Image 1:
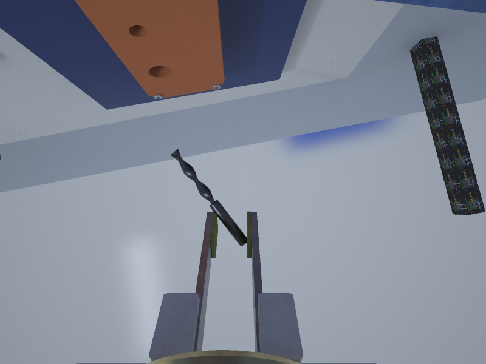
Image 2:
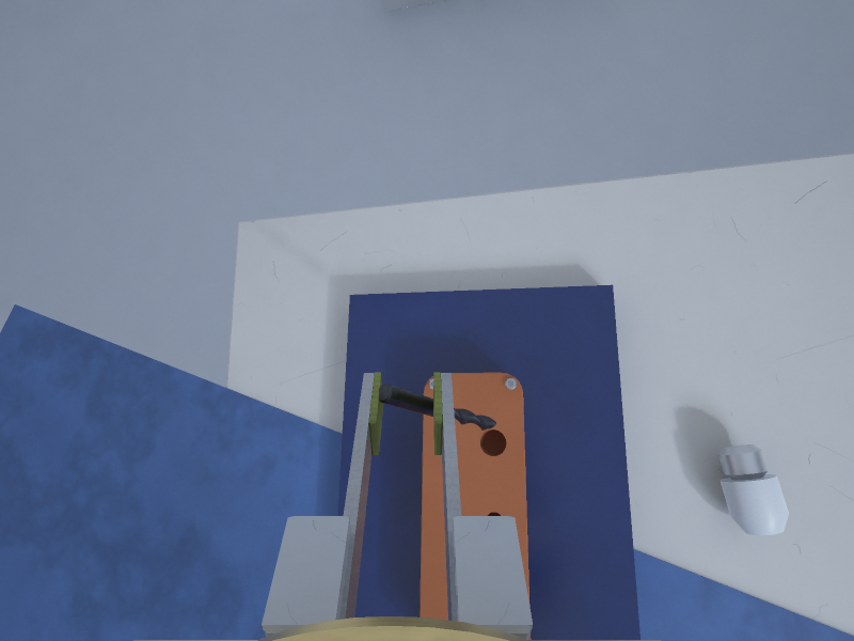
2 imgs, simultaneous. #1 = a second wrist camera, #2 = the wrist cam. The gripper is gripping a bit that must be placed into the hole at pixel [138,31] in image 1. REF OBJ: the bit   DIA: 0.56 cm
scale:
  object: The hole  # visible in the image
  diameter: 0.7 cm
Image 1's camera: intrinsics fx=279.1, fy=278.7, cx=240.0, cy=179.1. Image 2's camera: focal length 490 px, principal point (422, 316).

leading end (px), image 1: (174, 152)
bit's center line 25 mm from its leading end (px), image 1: (203, 189)
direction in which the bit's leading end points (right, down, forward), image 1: [-0.60, -0.80, -0.05]
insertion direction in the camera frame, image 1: [-0.19, -0.98, 0.10]
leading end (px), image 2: (490, 425)
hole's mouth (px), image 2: (494, 520)
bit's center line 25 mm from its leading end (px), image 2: (453, 414)
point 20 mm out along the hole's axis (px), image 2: (492, 528)
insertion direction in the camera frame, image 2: [0.19, 0.24, 0.95]
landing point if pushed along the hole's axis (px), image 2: (495, 427)
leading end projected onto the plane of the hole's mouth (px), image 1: (161, 78)

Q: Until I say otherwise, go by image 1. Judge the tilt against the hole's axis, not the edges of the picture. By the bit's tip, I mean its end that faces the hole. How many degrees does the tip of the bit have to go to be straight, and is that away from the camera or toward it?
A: 2°, away from the camera

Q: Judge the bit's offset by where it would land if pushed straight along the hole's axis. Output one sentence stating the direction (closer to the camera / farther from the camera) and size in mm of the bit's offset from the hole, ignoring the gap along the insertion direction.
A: The bit is 40 mm farther from the camera.

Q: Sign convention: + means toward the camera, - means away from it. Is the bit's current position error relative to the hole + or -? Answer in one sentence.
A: The error is -.

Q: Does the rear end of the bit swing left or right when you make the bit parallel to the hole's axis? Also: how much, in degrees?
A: 28 deg left

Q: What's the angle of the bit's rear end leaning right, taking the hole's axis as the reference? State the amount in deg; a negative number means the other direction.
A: 28

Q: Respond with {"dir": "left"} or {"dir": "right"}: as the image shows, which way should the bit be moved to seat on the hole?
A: {"dir": "left"}

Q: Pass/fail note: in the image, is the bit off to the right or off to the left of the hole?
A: Off to the right
